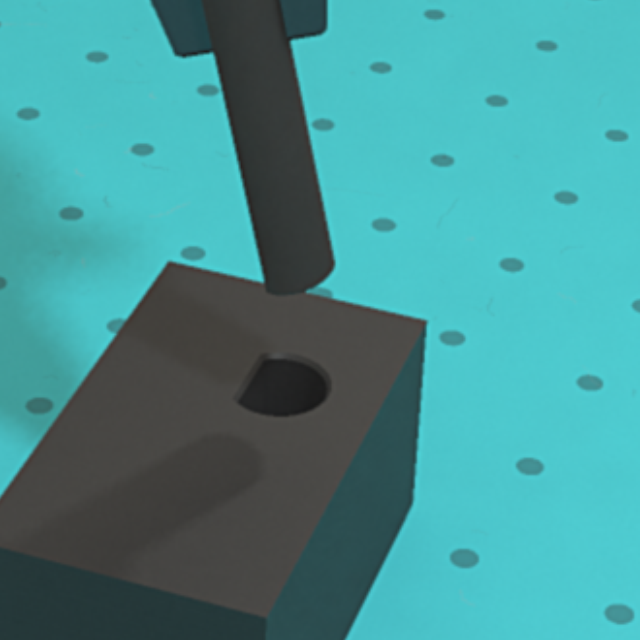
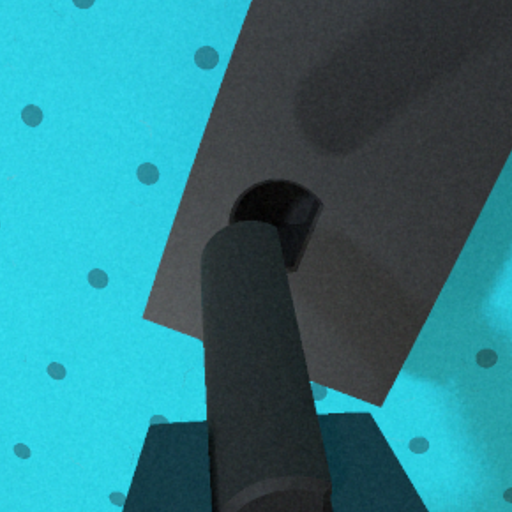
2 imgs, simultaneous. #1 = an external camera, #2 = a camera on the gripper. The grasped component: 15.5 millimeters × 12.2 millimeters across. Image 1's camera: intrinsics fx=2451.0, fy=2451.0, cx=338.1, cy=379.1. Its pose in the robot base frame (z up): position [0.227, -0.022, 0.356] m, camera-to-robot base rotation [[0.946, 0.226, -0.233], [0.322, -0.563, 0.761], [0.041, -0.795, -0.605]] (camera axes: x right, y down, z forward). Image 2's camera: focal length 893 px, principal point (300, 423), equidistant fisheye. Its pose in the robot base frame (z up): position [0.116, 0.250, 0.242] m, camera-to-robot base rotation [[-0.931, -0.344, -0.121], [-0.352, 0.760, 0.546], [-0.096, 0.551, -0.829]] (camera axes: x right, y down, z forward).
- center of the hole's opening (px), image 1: (279, 384)
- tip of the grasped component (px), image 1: (292, 274)
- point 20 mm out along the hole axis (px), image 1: (281, 294)
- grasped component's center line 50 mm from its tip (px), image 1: (237, 15)
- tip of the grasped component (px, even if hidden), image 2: (248, 262)
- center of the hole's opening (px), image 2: (279, 227)
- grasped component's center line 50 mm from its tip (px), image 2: (277, 464)
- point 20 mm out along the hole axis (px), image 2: (265, 269)
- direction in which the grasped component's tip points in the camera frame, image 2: [-0.11, -0.61, 0.79]
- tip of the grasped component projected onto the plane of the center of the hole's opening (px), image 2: (270, 204)
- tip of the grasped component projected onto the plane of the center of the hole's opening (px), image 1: (288, 399)
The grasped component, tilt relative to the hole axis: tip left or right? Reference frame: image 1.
right
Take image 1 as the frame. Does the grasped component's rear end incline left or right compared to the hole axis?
left
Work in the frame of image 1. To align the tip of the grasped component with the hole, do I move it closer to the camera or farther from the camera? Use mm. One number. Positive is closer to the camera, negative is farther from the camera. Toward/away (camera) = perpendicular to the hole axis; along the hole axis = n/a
-4
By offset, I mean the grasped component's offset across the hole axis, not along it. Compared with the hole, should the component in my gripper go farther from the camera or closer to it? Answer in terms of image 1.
It should go farther from the camera.
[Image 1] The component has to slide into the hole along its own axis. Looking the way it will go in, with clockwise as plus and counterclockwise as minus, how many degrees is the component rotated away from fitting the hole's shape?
-19.8°
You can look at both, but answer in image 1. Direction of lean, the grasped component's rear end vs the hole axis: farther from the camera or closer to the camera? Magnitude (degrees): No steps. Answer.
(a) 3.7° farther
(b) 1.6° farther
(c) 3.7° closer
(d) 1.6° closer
a
